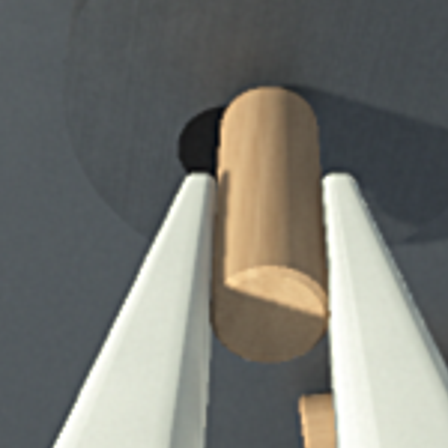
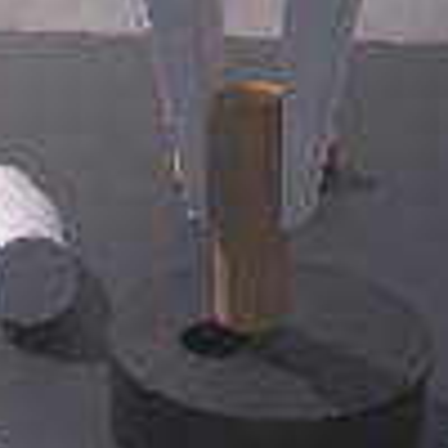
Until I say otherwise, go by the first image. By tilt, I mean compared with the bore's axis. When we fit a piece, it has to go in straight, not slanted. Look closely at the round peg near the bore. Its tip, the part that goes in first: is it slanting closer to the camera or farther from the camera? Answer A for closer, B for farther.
B

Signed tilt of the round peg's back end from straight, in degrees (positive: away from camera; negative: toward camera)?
-4°

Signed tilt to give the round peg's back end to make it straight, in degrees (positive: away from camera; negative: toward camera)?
+4°

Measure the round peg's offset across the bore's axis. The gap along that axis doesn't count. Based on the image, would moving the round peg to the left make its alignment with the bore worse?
No

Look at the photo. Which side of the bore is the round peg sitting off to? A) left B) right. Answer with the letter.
B

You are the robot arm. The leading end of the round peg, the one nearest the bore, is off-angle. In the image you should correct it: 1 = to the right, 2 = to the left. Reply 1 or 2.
2

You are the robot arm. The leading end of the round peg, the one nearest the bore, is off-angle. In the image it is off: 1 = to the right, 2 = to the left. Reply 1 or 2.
1

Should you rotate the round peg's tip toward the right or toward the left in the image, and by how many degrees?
Toward the left, 4°

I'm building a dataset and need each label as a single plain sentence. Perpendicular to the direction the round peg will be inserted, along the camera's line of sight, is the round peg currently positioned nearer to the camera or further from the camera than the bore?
It is positioned nearer to the camera.
